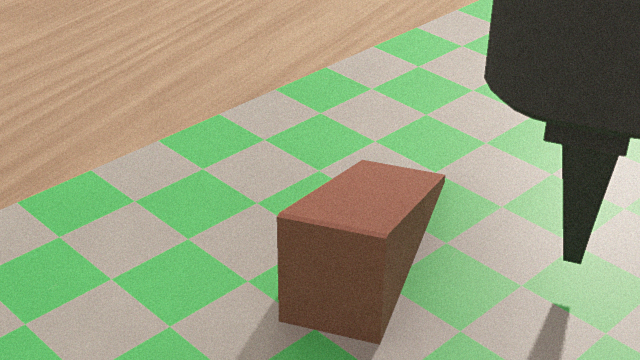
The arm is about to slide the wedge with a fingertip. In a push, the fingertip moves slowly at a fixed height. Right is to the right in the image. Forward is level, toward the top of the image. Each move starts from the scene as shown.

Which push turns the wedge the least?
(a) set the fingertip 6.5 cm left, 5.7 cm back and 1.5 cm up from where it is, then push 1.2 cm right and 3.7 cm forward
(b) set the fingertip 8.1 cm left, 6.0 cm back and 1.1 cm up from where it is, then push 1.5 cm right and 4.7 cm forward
(b)

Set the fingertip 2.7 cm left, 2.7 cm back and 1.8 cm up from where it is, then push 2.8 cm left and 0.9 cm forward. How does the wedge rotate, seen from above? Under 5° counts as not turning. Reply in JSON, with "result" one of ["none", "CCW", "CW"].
{"result": "CW"}

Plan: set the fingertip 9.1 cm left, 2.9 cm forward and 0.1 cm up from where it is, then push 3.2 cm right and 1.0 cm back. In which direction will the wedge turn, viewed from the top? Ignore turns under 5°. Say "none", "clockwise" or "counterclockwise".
clockwise

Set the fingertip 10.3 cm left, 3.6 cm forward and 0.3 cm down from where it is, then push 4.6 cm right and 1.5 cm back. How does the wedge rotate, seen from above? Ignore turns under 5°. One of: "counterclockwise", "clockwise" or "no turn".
clockwise
